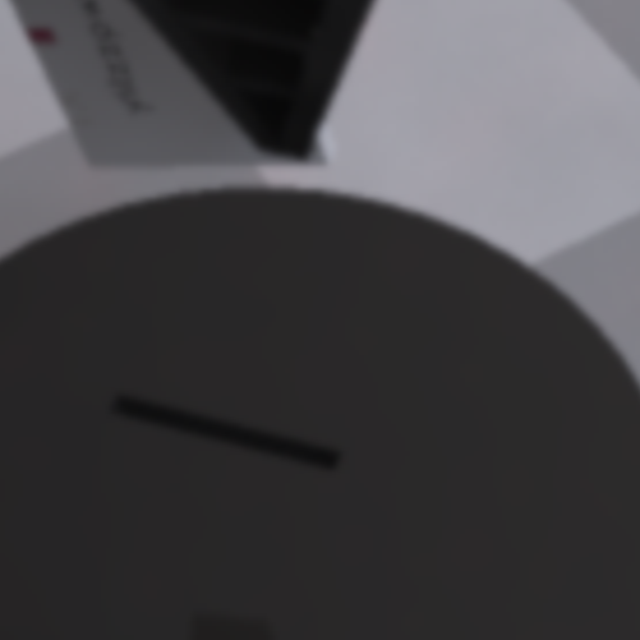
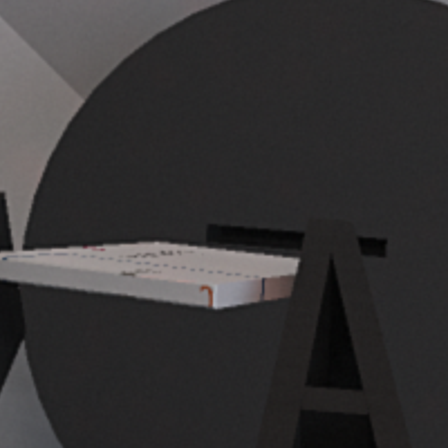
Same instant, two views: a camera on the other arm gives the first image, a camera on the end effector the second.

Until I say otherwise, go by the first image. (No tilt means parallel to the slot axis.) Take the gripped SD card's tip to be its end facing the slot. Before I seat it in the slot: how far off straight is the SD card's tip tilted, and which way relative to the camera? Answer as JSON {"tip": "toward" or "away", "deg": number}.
{"tip": "toward", "deg": 8.4}
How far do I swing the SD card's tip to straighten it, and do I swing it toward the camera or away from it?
8.4°, away from the camera
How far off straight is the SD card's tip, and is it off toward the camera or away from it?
8.4°, toward the camera
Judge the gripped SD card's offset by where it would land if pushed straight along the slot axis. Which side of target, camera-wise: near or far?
Far.
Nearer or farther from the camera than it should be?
farther
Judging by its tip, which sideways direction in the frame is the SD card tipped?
Right
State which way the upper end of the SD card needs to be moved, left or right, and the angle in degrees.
Right, 16.3 degrees
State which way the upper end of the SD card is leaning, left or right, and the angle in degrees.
Left, 16.3 degrees
